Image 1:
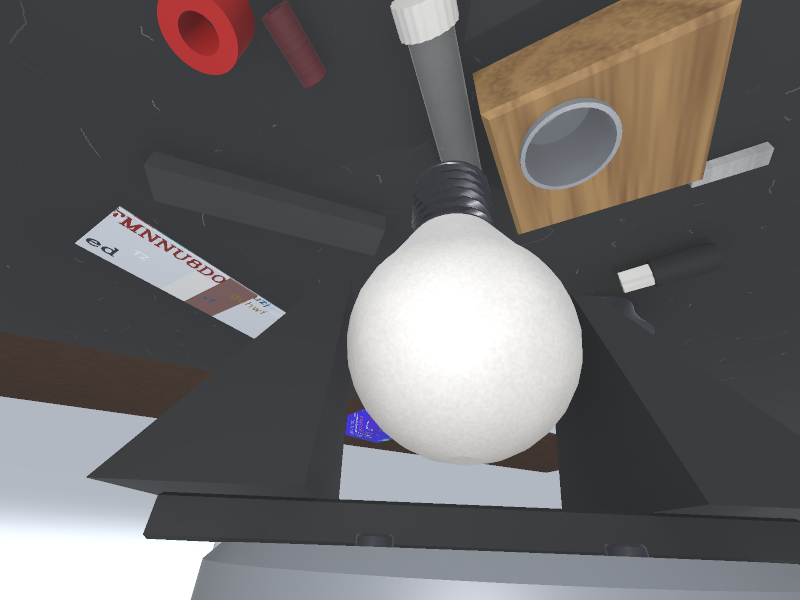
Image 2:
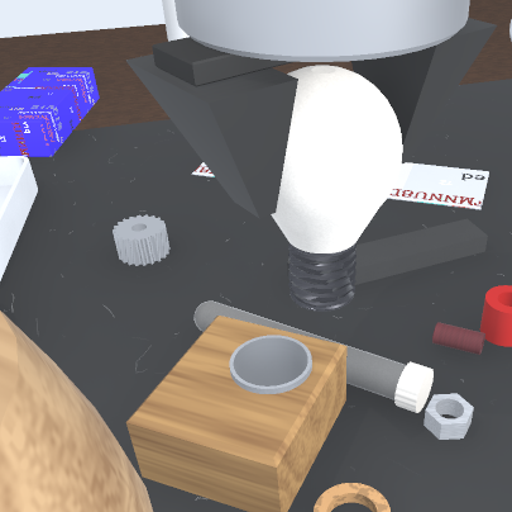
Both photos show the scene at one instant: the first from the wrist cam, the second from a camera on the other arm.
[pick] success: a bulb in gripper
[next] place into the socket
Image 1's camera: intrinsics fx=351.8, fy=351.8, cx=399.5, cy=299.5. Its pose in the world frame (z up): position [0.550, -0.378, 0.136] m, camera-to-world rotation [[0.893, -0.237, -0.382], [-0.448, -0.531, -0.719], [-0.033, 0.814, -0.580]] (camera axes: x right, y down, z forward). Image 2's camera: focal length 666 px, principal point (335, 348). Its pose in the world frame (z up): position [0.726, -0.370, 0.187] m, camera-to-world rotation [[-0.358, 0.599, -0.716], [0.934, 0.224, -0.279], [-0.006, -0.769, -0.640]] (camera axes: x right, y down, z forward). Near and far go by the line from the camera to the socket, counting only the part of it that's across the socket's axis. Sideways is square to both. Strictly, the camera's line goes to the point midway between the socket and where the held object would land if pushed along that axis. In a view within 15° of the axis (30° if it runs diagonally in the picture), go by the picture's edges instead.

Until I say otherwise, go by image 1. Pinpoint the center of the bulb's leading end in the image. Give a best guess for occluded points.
(450, 192)
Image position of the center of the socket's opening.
(569, 150)
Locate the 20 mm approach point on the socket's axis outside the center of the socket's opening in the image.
(586, 191)
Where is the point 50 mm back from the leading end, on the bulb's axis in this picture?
(457, 316)
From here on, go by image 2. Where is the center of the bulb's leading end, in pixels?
(322, 293)
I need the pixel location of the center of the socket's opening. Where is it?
(270, 360)
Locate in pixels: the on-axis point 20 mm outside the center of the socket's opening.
(266, 315)
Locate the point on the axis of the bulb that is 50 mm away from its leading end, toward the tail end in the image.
(322, 173)
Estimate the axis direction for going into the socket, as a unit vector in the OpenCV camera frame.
[0.01, 0.77, 0.64]
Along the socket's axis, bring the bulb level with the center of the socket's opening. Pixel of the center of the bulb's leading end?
(322, 304)
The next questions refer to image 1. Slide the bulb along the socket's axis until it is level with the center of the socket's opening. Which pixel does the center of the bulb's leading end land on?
(449, 183)
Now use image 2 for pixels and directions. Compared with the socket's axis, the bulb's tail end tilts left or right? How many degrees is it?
Right, 1°
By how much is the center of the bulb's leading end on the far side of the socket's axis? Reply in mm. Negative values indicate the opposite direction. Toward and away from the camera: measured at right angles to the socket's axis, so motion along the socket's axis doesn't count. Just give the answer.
32.3
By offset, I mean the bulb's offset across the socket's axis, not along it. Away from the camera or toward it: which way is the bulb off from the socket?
away
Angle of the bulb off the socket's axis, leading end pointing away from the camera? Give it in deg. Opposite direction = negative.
0
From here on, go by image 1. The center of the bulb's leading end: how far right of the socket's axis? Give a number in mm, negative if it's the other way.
-38.0
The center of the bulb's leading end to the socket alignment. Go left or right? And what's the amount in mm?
Right, 38.0 mm
